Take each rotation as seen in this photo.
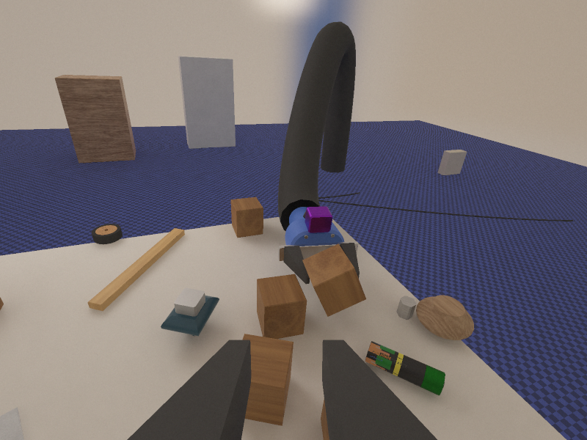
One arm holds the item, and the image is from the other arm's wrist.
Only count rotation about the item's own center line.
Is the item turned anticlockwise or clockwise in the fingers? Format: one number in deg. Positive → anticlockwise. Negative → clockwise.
25

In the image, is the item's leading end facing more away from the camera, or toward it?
Toward

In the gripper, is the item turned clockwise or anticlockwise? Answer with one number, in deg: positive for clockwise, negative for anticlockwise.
-25
